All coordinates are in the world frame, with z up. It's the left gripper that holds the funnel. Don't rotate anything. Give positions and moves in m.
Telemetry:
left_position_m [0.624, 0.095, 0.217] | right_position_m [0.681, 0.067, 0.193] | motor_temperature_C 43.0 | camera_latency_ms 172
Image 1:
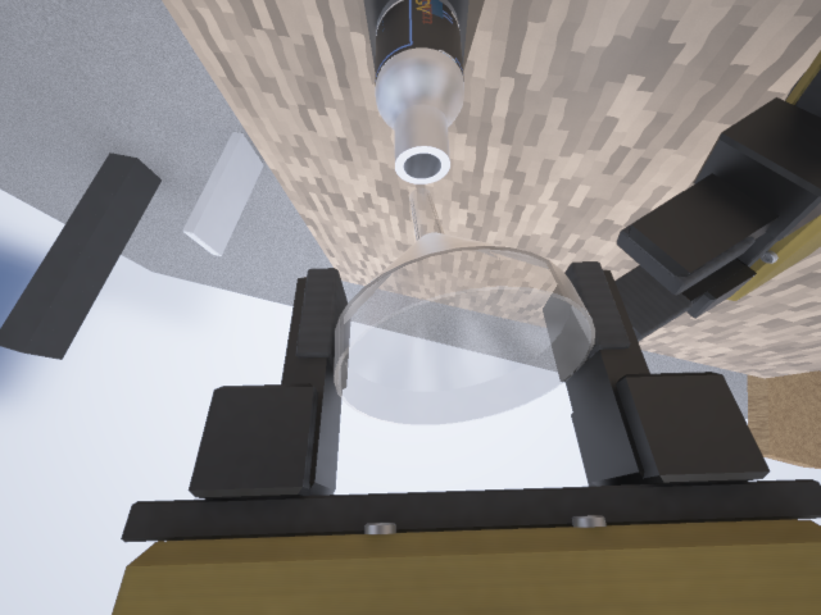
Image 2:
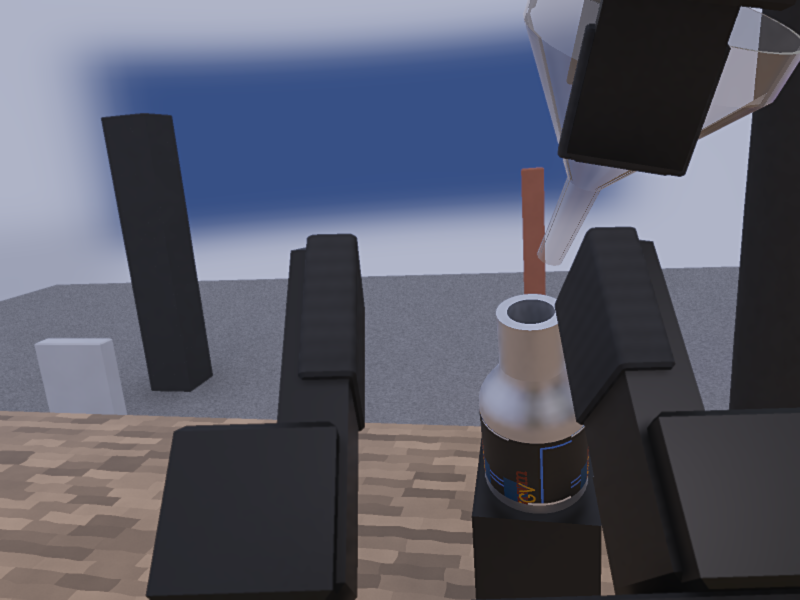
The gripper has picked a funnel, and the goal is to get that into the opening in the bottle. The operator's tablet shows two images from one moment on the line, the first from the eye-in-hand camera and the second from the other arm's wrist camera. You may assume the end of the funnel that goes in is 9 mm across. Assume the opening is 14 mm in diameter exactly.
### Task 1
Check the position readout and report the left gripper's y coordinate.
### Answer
0.095
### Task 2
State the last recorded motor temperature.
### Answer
43.0 C
